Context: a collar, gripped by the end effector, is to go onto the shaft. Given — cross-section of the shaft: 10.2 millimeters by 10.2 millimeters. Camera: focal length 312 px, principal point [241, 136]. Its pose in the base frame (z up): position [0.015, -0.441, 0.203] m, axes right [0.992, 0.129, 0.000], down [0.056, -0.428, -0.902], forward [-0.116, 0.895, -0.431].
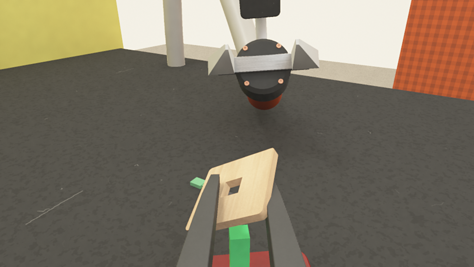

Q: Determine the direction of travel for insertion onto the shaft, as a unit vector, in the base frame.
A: [0.00, 0.00, -1.00]
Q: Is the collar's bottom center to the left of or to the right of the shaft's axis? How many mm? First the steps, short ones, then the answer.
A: Bottom at [236, 193], shaft at [239, 231]
Gap along the axis ≈ 22.3 mm
Pushed straight on, it lands at [236, 227]
Its miss has a component of 2.5 px to the left
Scale that way ≈ 1.89 px/mm
Offset = 2.5 / 1.89 = 1.3 mm
So: Left, 1.3 mm
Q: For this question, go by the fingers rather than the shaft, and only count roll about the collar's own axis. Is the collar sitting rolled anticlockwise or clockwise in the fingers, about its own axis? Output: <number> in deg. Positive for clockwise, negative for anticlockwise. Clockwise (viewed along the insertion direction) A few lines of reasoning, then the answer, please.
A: Across its bottom, its midline runs from [203, 202] to [273, 182]
Square in the fingers, that would run from [201, 209] to [273, 175]
So it's rolled about 14° clockwise
So: +14
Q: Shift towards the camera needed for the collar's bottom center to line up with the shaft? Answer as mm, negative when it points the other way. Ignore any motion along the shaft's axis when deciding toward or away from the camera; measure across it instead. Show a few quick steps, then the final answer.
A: Bottom at [236, 193], shaft at [239, 231]
Gap along the axis ≈ 22.3 mm
Pushed straight on, it lands at [236, 227]
Its miss has a component of 4.2 px further from the camera
Scale that way ≈ 1.33 px/mm
Offset = 4.2 / 1.33 = 3.2 mm
So: +3.2
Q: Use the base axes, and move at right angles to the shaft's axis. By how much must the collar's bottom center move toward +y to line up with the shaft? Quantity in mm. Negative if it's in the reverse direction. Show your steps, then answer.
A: Move to the right ≈ 1.3 mm, along [0.99, 0.14, 0.00]
Move further from the camera ≈ -3.2 mm, along [-0.14, 0.99, 0.00]
y: 1.3 × 0.14 + -3.2 × 0.99 = -3.0 mm
So: -3.0
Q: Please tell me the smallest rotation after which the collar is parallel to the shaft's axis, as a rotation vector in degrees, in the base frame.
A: [-9, 31, 0]
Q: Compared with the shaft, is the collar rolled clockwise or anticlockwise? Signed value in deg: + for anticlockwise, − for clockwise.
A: -22
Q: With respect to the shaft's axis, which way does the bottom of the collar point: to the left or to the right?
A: Right
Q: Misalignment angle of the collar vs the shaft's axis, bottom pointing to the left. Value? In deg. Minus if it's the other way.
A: -31
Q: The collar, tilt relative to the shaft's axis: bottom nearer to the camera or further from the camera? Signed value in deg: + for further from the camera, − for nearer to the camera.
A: +5
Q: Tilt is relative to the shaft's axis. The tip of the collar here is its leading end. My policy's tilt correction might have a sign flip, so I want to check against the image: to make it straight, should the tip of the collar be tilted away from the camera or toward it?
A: The tip should be tilted toward the camera.
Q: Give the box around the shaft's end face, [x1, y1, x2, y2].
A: [228, 224, 250, 239]
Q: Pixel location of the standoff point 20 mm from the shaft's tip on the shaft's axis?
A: [238, 200]
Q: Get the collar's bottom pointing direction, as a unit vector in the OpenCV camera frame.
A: [0.52, 0.73, 0.44]
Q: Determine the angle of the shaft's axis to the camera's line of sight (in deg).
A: 47 degrees
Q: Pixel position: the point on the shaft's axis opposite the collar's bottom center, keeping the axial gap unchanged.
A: [238, 197]
